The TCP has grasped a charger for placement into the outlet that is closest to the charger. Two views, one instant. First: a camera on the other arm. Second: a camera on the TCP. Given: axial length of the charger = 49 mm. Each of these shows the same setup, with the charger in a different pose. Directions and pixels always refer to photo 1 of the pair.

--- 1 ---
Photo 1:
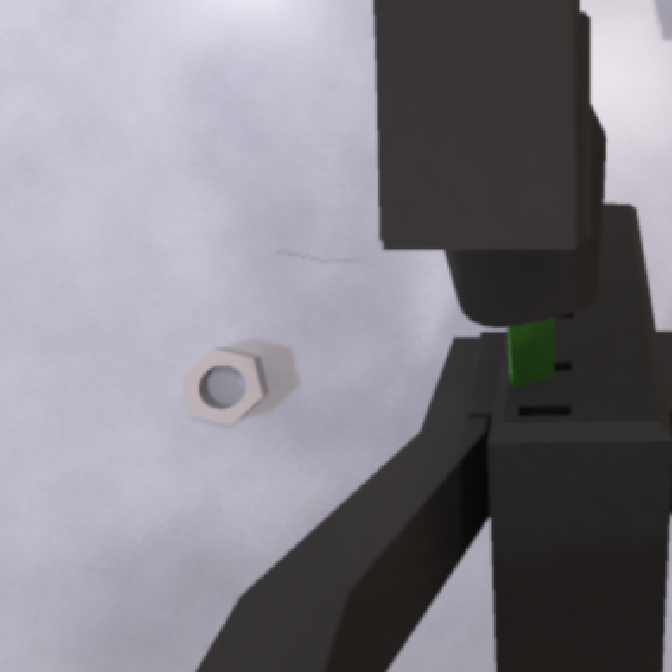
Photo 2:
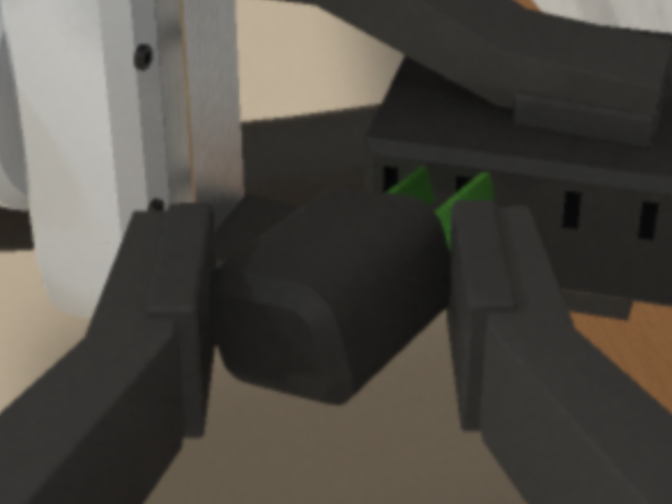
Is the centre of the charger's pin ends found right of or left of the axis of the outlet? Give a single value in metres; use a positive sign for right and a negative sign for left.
-0.0036
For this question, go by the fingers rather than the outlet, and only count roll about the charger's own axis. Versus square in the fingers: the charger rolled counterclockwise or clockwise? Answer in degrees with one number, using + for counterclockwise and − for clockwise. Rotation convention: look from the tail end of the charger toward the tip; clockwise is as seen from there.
18
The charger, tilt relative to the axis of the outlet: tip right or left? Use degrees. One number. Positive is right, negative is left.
1
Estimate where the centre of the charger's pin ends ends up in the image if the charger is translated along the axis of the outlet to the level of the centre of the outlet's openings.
(522, 367)
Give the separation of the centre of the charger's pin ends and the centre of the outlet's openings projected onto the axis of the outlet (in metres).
0.0034 m

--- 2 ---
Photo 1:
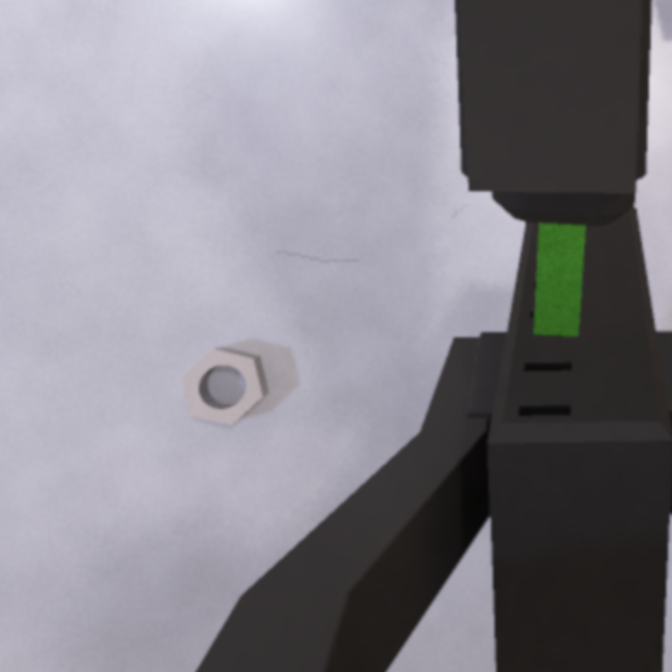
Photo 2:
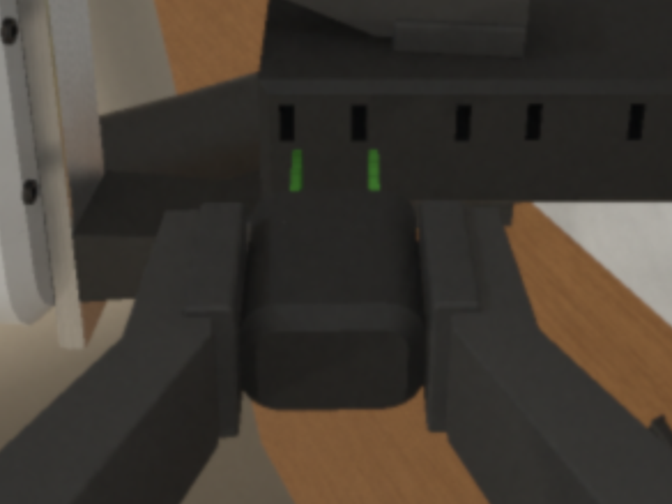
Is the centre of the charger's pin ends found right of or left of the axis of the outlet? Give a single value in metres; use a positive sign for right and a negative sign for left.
0.0017
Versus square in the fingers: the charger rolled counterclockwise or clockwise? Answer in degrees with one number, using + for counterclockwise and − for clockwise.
0
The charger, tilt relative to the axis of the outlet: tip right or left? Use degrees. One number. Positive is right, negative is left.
-3
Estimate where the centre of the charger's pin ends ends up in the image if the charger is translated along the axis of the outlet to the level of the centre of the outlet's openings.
(557, 380)
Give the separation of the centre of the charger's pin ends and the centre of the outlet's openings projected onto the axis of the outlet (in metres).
0.0111 m

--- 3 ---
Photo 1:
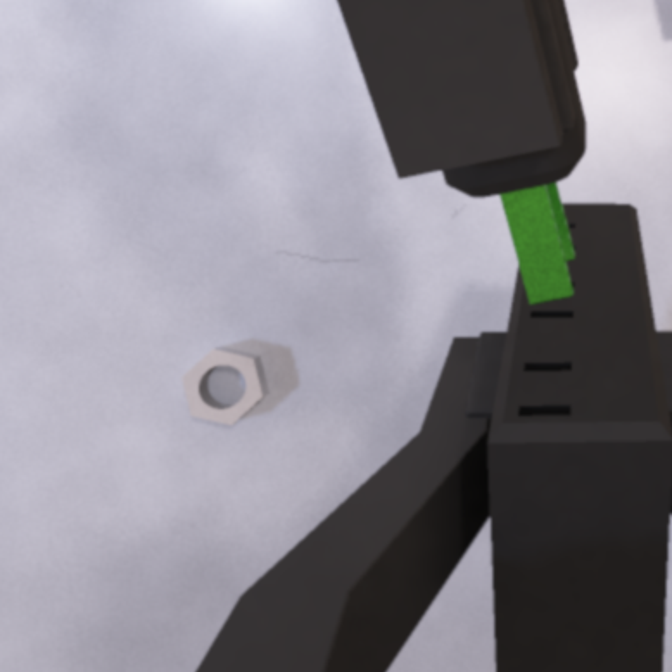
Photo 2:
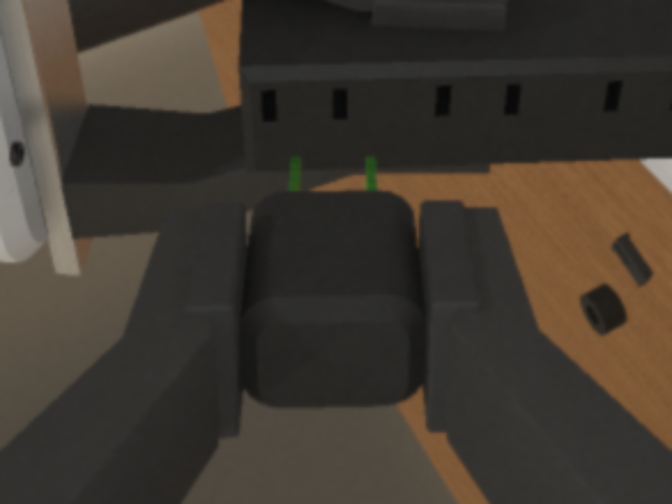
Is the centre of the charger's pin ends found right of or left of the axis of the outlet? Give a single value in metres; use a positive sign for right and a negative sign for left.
0.0012
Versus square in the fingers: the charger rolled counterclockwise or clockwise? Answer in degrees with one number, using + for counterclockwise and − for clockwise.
0
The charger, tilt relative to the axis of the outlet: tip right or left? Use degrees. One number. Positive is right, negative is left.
13
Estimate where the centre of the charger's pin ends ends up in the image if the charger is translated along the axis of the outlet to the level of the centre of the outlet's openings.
(554, 372)
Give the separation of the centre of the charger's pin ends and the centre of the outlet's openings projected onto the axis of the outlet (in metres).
0.0157 m
